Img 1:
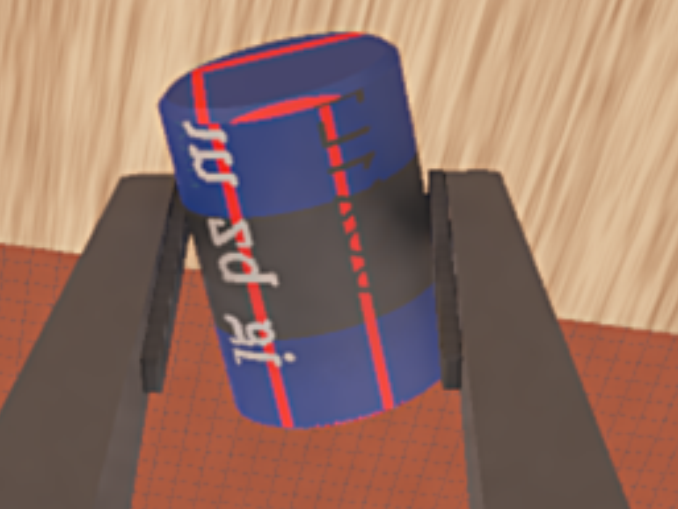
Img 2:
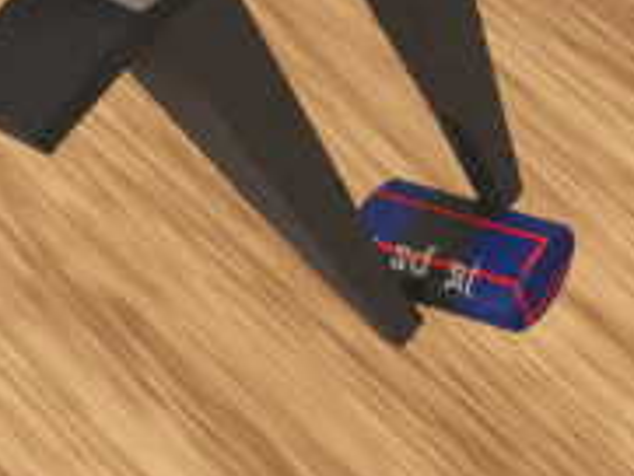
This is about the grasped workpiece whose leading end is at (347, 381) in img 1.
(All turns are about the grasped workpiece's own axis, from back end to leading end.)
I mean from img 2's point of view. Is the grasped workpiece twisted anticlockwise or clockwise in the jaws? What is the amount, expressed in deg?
Clockwise, 9 deg
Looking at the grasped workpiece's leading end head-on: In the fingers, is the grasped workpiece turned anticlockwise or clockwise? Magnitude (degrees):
Clockwise, 9 deg
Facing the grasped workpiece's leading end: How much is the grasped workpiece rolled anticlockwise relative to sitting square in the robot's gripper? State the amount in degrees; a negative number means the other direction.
-9
